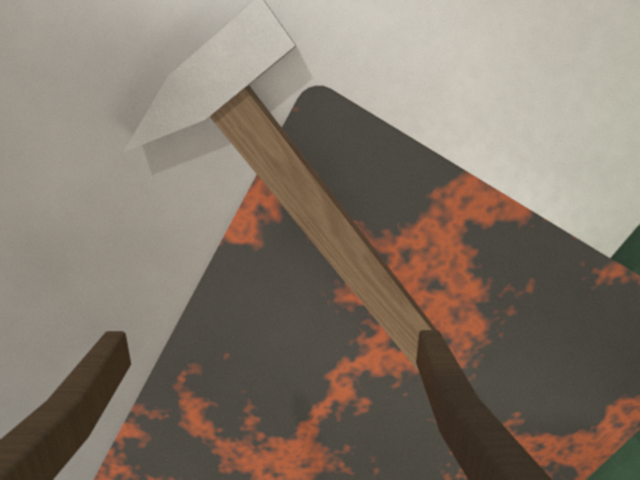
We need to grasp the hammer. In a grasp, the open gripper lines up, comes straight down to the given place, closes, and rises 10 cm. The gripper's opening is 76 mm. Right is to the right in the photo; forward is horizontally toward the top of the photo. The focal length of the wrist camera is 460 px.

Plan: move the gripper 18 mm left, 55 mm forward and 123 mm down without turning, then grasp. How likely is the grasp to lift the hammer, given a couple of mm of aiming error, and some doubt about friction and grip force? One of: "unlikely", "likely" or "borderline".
unlikely

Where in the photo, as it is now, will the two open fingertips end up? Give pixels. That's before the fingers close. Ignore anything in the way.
(167, 91) and (331, 92)

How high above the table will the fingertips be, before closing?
18 mm
